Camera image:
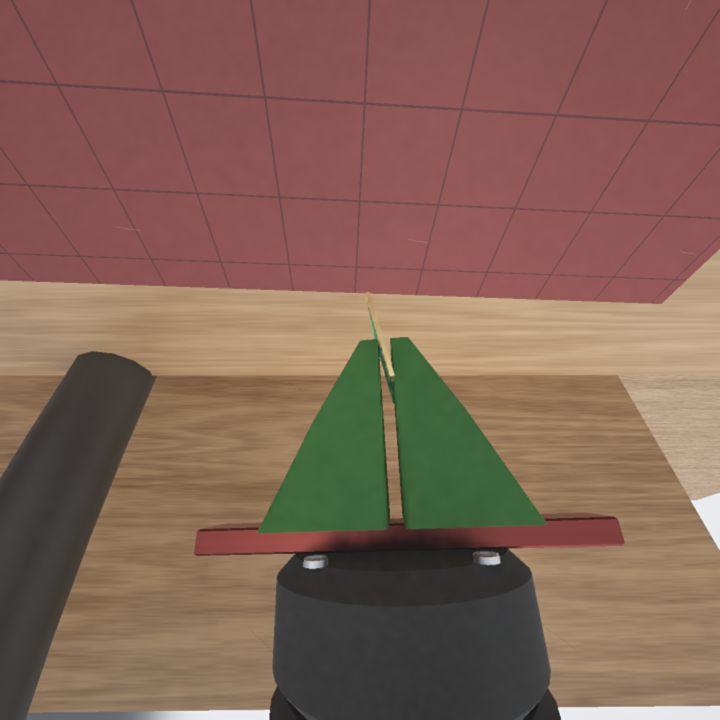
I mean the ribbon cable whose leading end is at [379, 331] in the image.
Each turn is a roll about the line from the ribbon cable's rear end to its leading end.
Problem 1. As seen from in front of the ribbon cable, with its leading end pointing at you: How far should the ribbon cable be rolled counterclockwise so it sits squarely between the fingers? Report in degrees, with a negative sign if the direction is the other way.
-11
